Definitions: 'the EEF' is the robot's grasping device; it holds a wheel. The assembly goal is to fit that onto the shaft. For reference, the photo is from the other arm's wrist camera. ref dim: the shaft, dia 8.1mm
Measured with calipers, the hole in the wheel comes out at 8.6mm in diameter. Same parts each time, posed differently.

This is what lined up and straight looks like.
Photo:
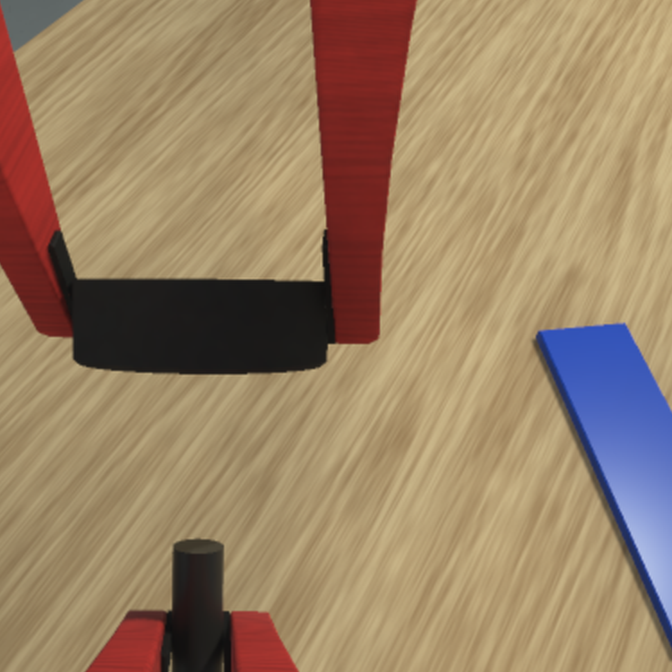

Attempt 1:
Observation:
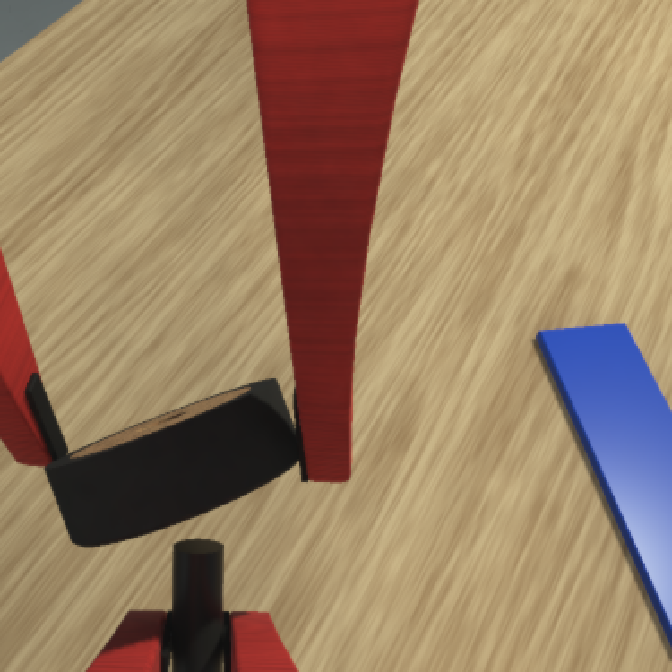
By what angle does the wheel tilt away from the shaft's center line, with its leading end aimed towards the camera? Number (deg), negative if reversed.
4
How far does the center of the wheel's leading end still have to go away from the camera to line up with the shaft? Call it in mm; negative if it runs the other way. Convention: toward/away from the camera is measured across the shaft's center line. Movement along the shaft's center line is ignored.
-3
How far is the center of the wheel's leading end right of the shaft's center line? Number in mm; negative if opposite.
-1
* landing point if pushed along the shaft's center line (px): (189, 541)

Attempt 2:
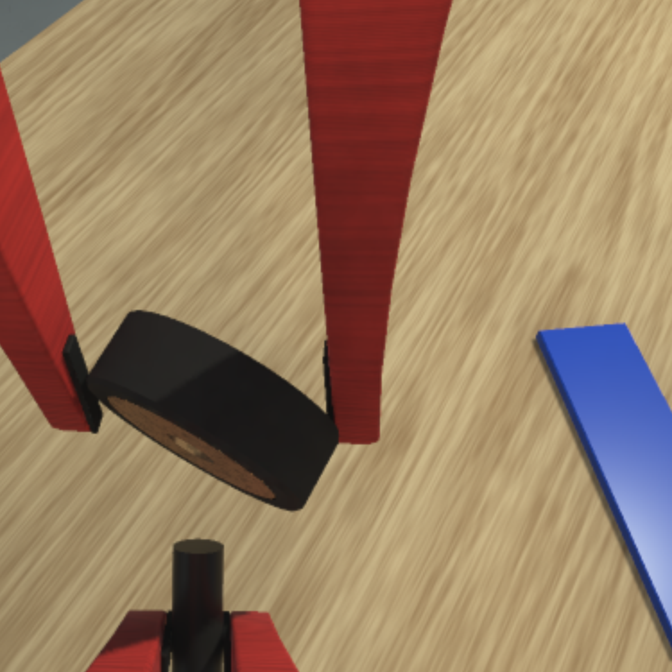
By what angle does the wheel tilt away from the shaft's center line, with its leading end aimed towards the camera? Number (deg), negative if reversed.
18
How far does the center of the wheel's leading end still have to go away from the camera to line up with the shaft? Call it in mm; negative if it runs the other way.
0
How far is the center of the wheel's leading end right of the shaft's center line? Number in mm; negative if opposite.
-1
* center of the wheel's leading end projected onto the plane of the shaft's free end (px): (189, 545)

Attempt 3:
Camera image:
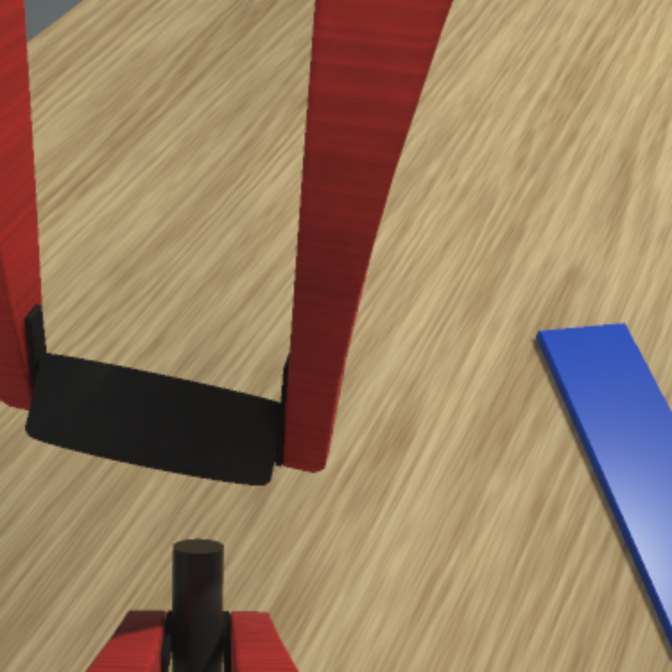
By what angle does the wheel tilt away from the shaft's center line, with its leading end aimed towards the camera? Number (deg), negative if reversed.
8
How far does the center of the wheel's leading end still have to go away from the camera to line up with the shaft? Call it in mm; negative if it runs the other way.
-1
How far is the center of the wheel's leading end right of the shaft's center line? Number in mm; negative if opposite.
-8
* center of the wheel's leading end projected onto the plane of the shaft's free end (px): (147, 543)

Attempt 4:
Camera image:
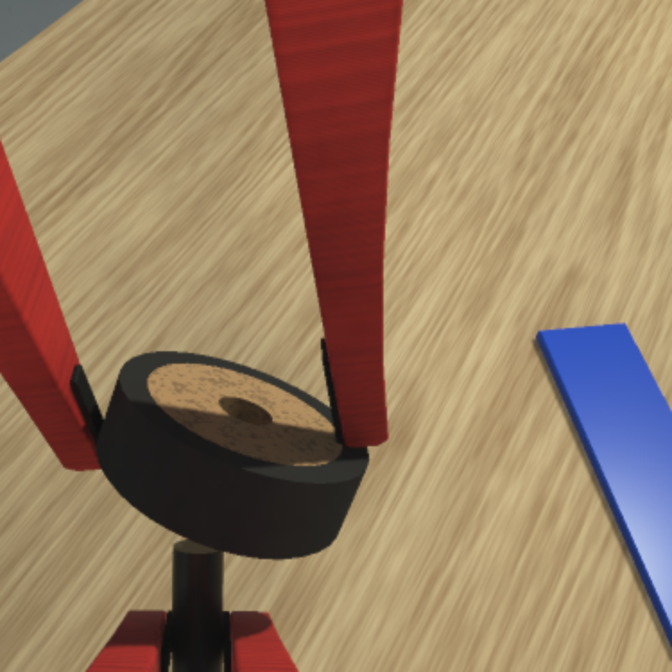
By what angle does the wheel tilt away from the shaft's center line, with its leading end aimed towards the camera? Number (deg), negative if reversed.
-16
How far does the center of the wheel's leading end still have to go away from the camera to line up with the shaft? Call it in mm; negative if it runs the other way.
2
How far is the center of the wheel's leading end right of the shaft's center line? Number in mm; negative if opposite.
3
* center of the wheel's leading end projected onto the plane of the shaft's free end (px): (217, 550)
